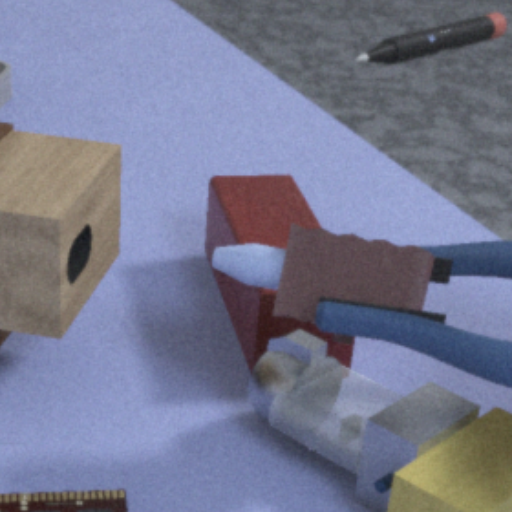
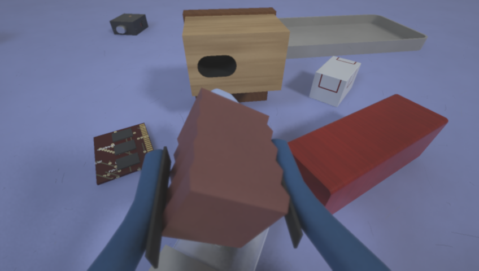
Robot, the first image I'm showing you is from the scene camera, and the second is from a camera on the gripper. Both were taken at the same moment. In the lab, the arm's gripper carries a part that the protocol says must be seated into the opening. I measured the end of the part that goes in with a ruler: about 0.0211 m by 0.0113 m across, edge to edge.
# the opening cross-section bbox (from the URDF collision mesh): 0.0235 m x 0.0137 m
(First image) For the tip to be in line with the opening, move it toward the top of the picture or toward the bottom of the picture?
Down

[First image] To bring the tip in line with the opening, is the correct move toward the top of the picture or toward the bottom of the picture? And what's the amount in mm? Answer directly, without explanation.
5 mm down

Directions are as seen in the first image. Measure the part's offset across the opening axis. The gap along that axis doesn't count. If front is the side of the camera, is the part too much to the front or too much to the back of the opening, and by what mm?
Too much to the front, 2 mm.

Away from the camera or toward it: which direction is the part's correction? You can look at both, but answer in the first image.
Away from the camera.

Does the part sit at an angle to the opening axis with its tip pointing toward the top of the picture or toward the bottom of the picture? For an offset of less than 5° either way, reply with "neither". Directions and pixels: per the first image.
neither

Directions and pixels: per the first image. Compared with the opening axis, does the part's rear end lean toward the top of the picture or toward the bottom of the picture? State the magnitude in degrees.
2° down

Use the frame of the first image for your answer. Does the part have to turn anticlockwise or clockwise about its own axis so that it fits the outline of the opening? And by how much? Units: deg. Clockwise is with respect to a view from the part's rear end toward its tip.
28° anticlockwise

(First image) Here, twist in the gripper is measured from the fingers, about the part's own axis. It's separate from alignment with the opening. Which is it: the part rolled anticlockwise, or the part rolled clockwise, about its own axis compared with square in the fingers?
Clockwise

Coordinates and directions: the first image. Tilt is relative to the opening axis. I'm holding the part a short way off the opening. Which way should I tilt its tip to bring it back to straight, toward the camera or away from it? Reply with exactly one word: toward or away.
toward
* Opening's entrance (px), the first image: (79, 253)
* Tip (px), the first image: (217, 257)
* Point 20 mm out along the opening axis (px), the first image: (145, 263)
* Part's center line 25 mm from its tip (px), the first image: (302, 274)
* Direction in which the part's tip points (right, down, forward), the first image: [-0.94, -0.22, 0.25]
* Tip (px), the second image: (222, 96)
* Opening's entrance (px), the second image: (217, 66)
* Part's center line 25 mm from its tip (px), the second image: (221, 134)
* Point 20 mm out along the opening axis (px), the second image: (219, 83)
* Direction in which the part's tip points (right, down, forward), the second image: [-0.05, -0.68, 0.73]
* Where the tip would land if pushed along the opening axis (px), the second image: (216, 58)
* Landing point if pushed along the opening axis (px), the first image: (79, 237)
